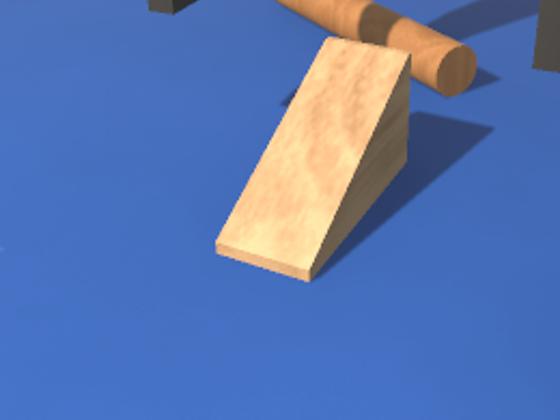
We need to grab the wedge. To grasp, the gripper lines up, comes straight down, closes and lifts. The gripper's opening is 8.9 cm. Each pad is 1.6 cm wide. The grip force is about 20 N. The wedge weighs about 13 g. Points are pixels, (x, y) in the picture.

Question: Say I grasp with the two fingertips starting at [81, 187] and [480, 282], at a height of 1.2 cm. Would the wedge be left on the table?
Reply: Yes.
